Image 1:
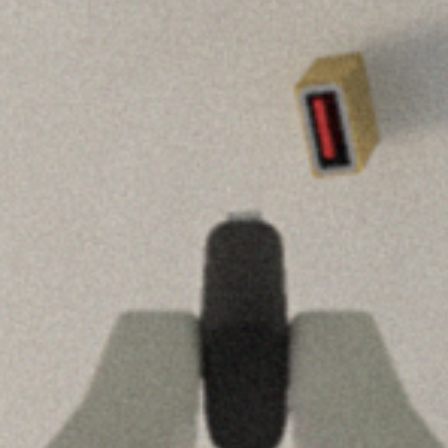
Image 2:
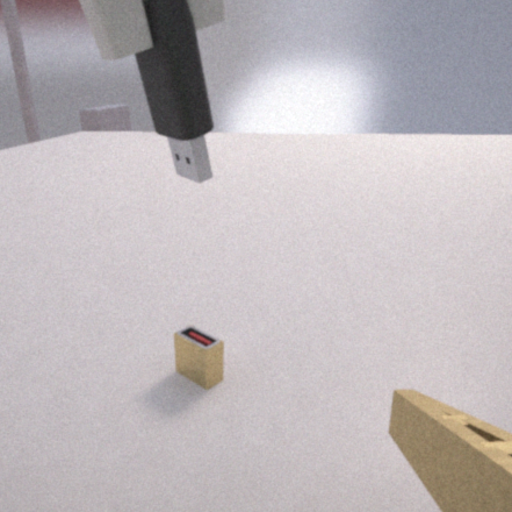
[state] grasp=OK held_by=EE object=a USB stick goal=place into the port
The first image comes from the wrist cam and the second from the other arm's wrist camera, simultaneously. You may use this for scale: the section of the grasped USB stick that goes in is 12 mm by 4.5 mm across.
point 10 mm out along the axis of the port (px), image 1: (314,150)
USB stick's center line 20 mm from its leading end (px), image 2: (176,97)
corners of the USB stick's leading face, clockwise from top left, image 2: (176,175), (189,168), (213,177), (199,184)

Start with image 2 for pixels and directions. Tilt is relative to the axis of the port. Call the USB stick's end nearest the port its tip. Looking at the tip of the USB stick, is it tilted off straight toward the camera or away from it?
Away

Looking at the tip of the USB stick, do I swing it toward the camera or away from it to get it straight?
Toward

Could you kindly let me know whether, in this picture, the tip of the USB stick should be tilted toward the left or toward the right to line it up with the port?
The tip should be tilted toward the left.
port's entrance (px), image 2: (198,336)

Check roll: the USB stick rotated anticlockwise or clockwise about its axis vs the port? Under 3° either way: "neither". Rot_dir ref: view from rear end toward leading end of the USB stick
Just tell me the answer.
clockwise

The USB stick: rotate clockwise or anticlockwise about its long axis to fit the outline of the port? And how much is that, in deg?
11° anticlockwise
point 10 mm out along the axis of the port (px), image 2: (197,309)
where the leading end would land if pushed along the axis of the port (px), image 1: (327,129)
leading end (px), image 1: (245,254)
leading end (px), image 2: (194,176)

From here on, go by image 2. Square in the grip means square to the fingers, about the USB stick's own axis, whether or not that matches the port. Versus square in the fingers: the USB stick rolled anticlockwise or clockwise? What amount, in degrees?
1° anticlockwise
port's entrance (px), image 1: (328,130)
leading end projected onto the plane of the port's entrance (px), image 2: (198,336)
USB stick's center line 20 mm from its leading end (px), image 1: (245,314)

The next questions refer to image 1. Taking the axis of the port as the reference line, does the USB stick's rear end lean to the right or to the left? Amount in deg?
15° right

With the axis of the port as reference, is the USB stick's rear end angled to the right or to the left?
right
